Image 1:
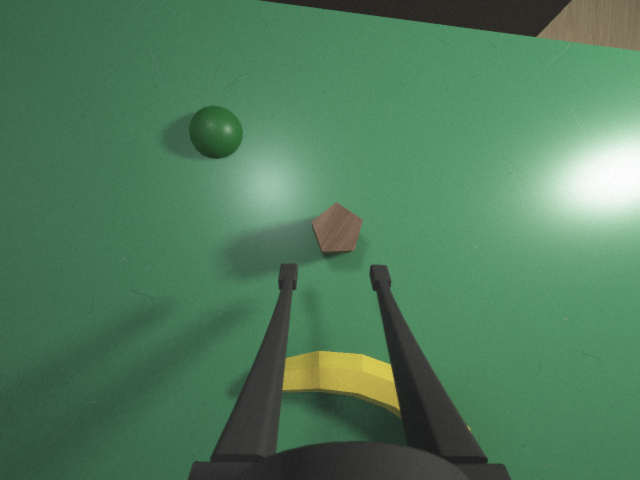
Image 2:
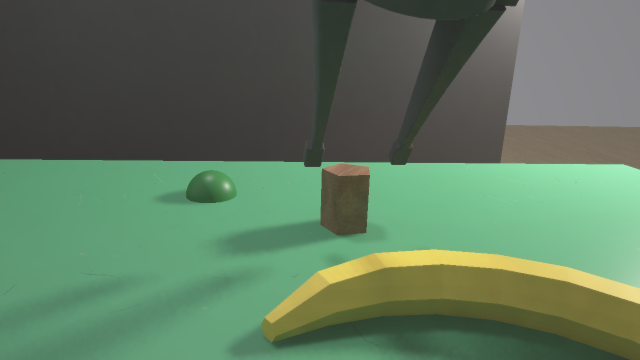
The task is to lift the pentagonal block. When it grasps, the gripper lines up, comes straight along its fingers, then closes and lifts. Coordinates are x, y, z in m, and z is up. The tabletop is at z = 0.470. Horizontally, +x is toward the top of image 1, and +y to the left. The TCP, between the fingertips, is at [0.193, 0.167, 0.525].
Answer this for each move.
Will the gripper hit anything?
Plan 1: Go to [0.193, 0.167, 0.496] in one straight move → No
